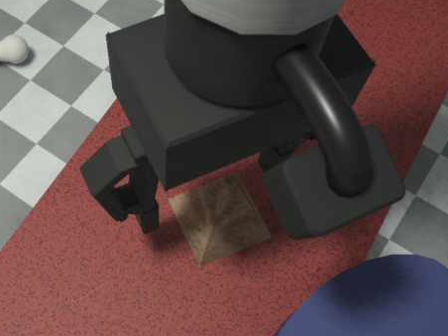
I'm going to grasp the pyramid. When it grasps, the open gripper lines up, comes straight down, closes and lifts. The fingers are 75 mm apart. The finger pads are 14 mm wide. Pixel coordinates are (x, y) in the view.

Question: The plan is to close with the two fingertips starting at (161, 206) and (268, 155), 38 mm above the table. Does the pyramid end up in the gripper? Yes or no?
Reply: Yes
